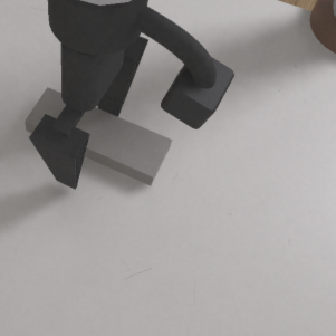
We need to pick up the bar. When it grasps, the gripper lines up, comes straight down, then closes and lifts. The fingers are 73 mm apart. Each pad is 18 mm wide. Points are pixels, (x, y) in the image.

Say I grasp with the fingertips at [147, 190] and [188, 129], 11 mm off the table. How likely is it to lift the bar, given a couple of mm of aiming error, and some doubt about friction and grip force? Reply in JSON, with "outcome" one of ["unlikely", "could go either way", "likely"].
{"outcome": "likely"}
